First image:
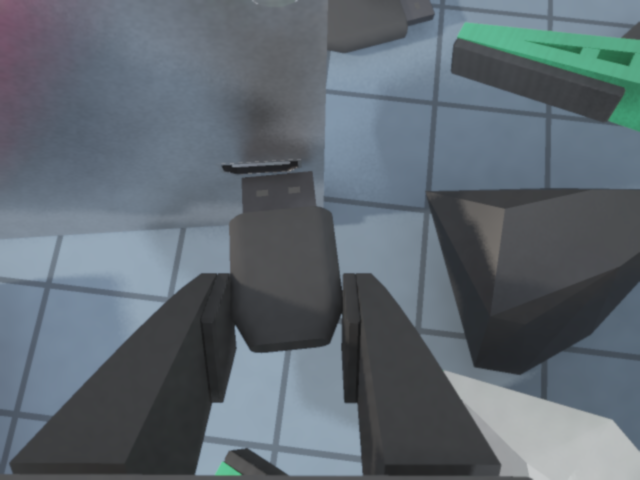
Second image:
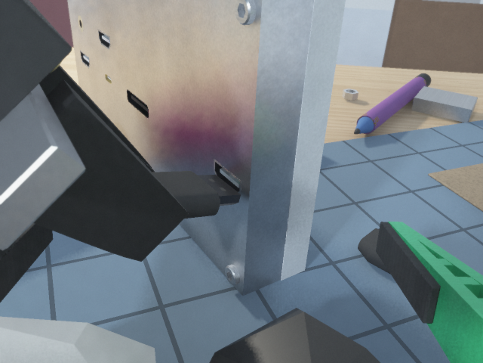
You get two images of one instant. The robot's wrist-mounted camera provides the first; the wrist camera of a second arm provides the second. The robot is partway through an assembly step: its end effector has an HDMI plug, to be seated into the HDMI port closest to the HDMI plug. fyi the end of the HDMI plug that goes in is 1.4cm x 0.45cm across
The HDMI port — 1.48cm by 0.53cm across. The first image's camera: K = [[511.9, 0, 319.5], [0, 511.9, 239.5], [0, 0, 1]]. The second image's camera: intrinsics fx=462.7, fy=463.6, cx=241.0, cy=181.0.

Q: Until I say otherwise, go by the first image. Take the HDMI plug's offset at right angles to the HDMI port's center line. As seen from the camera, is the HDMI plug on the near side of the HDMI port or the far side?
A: far
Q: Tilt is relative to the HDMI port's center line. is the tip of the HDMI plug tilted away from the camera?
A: yes
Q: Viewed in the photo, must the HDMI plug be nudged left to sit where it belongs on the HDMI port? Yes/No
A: Yes
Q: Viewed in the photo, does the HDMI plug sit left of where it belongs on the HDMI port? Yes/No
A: No
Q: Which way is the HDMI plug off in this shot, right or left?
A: It's off to the right.
